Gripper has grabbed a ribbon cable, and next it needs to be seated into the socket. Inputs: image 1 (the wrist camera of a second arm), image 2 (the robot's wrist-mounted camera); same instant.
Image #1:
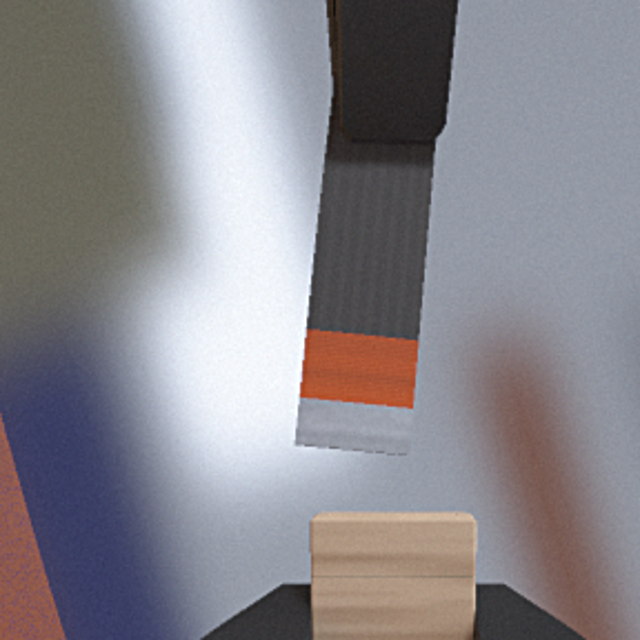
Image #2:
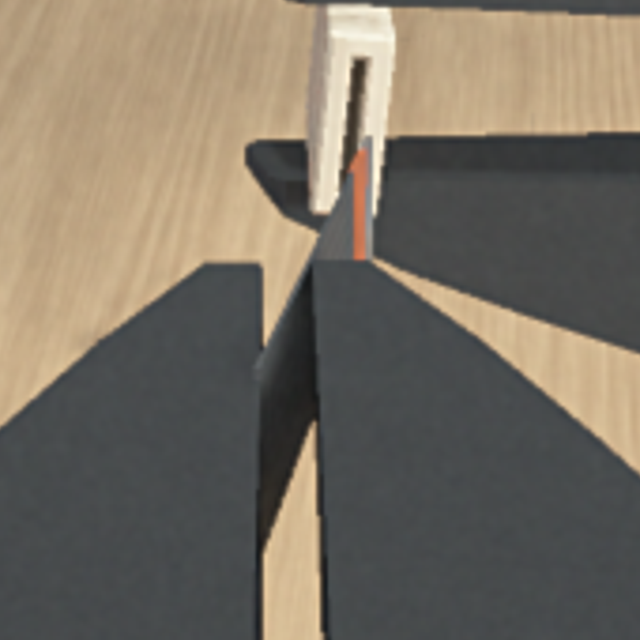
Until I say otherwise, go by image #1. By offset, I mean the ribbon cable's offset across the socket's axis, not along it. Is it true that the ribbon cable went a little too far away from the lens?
No
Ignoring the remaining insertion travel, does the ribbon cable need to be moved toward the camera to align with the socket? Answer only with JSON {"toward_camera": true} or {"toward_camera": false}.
{"toward_camera": false}
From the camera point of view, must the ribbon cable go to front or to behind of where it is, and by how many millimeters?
To behind, 1.2 mm
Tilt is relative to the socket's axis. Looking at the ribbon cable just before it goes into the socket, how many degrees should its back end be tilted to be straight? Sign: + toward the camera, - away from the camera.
+10°
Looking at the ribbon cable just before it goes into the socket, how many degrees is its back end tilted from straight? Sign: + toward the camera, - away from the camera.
-10°
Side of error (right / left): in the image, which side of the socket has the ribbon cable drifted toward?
Left
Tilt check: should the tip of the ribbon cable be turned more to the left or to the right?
right
